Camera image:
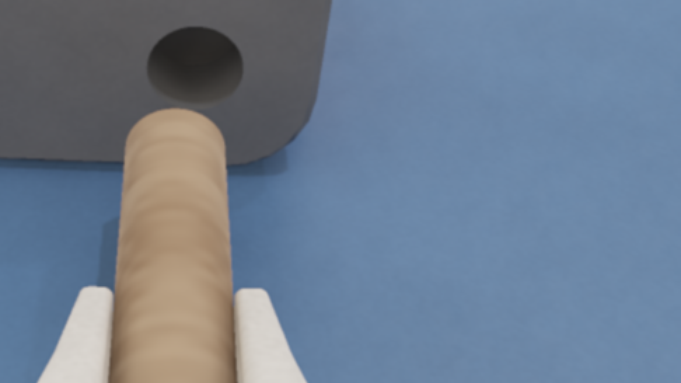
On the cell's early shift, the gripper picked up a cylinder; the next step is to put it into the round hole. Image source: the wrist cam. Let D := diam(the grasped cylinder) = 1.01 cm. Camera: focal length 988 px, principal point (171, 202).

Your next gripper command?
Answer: Shift the cylinder 2.1 mm right and 3.0 mm to the near side. Then guide it straight in.

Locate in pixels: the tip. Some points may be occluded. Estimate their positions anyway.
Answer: (175, 142)

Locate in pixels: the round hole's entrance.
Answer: (195, 69)

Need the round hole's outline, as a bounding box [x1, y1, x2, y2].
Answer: [147, 26, 243, 109]

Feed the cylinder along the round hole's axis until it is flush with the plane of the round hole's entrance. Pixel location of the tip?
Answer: (175, 92)

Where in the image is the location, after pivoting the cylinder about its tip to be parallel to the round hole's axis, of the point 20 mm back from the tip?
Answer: (173, 276)
